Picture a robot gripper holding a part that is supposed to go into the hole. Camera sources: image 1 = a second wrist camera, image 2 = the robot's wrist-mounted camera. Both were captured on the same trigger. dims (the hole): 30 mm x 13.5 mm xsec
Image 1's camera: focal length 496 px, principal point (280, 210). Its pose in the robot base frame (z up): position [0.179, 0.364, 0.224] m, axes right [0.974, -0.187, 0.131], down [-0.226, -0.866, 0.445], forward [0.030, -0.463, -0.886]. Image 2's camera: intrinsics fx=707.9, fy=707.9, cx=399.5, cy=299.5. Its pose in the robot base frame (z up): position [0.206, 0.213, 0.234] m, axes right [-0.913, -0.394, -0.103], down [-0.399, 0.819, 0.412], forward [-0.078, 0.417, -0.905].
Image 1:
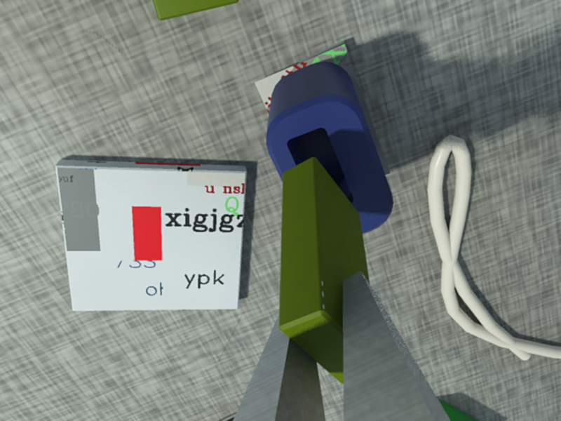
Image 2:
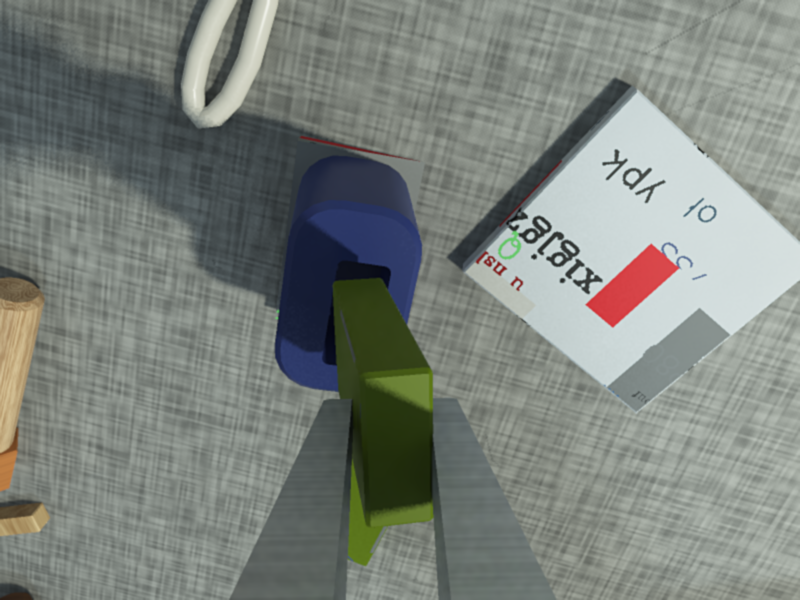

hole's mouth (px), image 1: (321, 172)
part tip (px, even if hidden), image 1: (322, 193)
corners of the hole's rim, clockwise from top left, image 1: (285, 141), (324, 125), (355, 202), (318, 215)
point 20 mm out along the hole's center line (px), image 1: (324, 202)
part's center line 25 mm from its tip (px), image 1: (326, 251)
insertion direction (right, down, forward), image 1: [0.03, -0.51, 0.86]
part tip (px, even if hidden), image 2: (359, 335)
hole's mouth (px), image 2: (355, 317)
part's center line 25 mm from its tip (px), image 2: (373, 376)
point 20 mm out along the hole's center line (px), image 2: (356, 357)
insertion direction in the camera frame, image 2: [-0.06, -0.44, 0.89]
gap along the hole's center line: 12.0 mm
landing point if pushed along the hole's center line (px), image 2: (359, 312)
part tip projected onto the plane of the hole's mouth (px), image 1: (320, 176)
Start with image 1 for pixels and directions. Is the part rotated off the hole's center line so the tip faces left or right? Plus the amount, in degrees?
1° right
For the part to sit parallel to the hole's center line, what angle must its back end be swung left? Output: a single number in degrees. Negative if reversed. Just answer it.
-1
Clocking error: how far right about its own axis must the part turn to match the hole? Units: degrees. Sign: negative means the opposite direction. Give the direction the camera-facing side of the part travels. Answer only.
+11
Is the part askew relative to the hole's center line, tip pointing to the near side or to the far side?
near side
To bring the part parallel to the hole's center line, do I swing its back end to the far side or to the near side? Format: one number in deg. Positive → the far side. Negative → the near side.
-11
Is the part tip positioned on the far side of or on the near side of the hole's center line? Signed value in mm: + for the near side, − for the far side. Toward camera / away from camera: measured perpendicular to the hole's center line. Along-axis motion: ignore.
-1.4
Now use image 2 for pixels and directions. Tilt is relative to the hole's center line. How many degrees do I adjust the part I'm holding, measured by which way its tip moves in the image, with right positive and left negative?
6°
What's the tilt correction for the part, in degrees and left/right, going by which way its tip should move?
6° right
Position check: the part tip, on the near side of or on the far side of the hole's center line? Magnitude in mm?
1.1 mm to the near side
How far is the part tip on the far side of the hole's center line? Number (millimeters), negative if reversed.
-1.1
